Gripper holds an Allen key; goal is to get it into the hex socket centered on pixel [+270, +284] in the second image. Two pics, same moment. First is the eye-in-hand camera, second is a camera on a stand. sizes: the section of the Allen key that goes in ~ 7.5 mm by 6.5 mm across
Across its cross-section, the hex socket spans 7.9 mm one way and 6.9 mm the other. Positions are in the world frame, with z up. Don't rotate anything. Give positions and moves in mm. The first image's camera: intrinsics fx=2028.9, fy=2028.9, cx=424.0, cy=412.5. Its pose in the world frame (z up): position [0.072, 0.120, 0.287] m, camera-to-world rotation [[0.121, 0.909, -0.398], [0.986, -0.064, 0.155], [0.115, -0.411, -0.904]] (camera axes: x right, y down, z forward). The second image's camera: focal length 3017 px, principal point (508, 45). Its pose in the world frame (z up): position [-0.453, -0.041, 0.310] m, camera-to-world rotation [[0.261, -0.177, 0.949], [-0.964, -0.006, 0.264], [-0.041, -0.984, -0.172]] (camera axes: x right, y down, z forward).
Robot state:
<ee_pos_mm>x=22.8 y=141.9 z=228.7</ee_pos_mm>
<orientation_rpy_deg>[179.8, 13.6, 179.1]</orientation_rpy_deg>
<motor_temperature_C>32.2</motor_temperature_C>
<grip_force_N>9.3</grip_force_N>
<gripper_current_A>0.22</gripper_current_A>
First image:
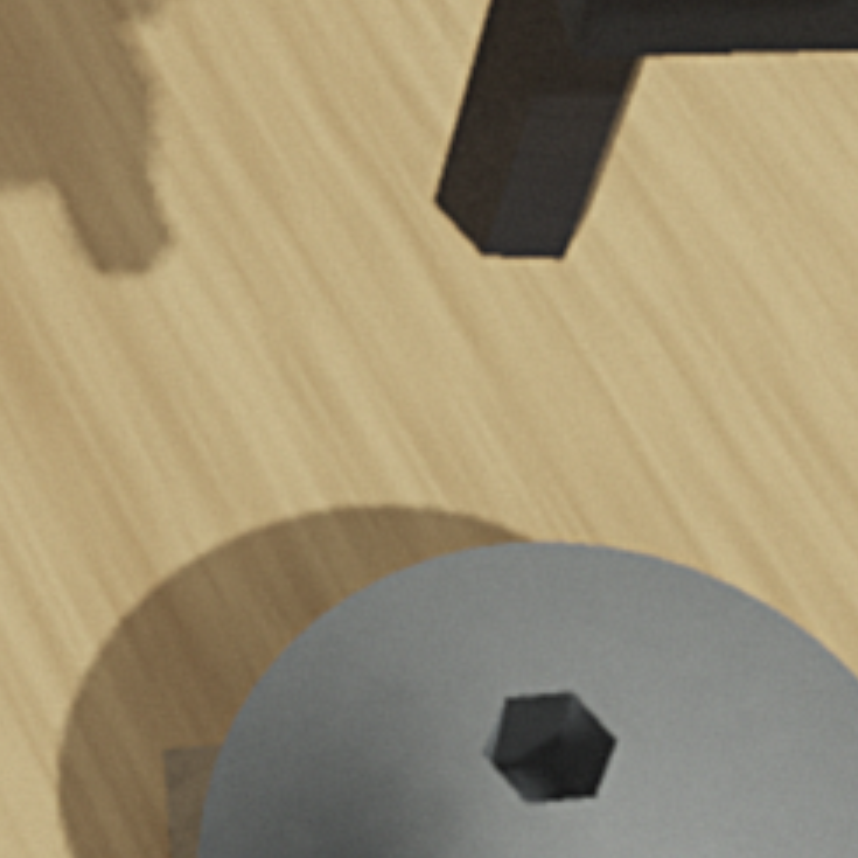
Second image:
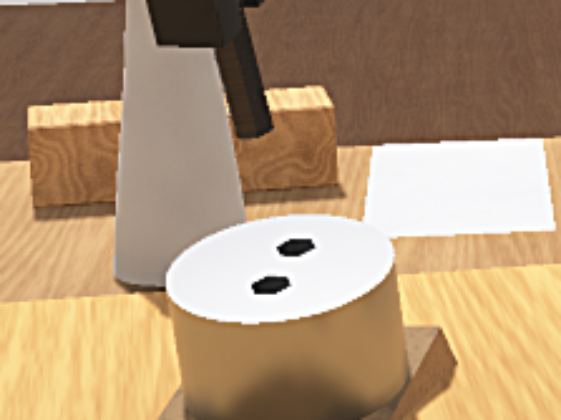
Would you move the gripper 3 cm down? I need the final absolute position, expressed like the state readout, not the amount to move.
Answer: x=22.8 y=141.9 z=198.7
